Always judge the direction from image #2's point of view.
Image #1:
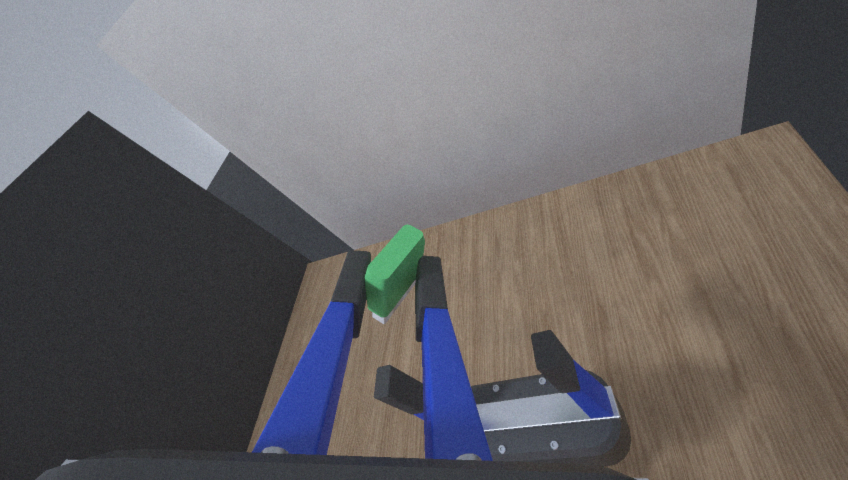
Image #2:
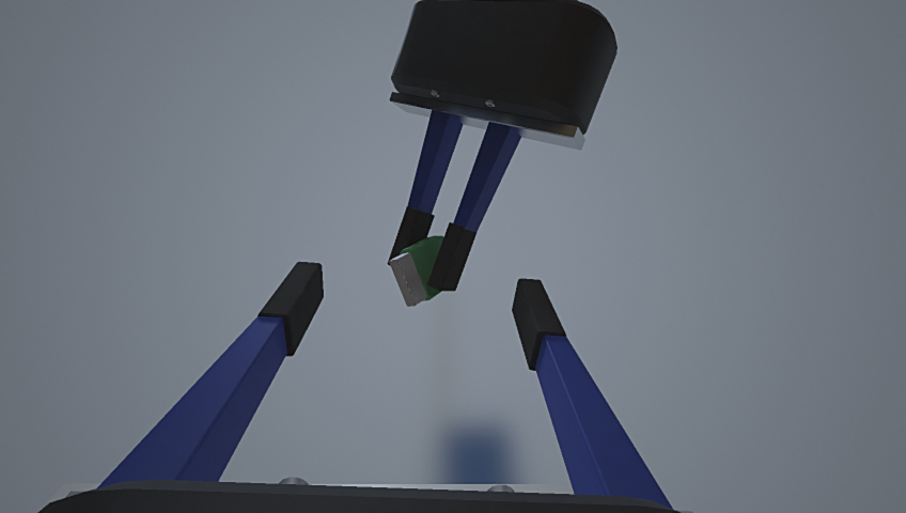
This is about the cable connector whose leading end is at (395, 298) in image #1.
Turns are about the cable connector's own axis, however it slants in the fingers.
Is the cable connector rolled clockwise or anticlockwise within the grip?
Anticlockwise
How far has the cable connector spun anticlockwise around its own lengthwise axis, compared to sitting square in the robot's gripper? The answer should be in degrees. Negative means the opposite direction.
31
